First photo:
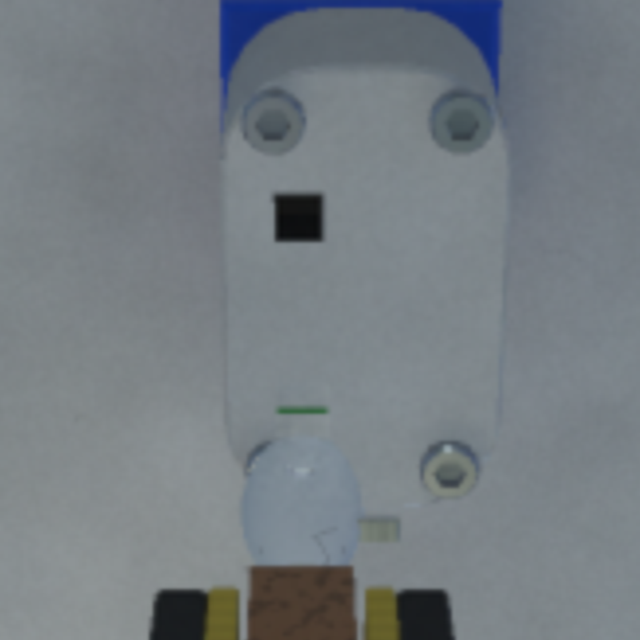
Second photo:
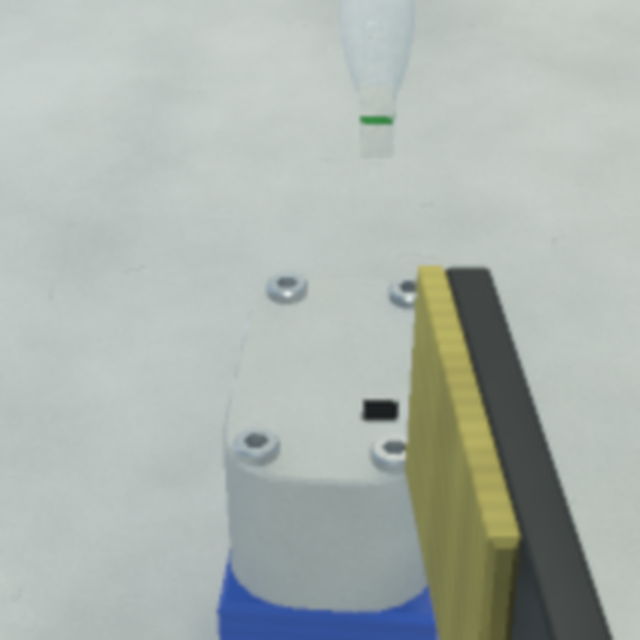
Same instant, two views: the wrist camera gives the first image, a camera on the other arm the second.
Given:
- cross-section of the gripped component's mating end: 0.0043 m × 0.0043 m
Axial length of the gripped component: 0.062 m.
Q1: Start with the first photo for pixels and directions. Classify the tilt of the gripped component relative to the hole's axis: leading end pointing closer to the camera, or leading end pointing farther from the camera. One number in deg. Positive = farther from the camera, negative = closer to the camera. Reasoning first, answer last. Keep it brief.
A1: Leading end at [301, 407]
30 mm back along its center line: [301, 566]
If it were straight, that would be at [304, 576]
The difference has a component of 9.8 px closer to the camera
At about 11.78 px/mm, that's 9.8 / 11.78 = 0.8 mm
Its tail end leans asin(0.8 / 30) = 2° that way, so its leading end points farther from the camera
So: 2
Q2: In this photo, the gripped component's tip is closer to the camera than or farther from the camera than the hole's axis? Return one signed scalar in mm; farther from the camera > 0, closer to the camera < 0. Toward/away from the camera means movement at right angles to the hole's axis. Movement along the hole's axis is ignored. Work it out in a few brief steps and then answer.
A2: The first photo: leading end at [301, 407], hole at [299, 218]
The second photo: leading end at [378, 150], hole at [380, 410]
Let g be the gap along the axis, d the offset away from the first photo's camera, and s the offset to the right in the first photo
s ≈ 0.0 mm
In the first photo it looks 16.3 mm out along the axis: 0.34 g + 0.94 d = 16.3
In the second photo it looks 33.8 mm out along the axis: 0.8 g + 0.61 d + 0.04 s = 33.8
Solving: g = 40.1 mm, d = 2.8 mm
So: 2.8
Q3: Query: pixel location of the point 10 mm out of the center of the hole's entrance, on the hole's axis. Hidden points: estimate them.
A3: [299, 252]
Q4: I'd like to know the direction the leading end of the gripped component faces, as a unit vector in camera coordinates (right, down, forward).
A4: [0.00, -0.42, 0.91]
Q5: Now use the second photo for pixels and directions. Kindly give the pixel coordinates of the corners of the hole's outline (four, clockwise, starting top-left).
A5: [364, 399], [398, 400], [397, 422], [361, 420]
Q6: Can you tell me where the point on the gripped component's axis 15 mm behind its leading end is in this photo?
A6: [377, 49]
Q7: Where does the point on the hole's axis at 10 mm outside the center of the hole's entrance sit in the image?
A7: [379, 352]
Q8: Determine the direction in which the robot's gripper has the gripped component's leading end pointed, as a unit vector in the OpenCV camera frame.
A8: [0.07, 0.85, 0.52]
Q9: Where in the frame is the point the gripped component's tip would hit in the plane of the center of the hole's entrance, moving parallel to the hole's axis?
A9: [381, 398]
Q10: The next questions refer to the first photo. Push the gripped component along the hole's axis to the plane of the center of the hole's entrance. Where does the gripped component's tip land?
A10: [299, 243]
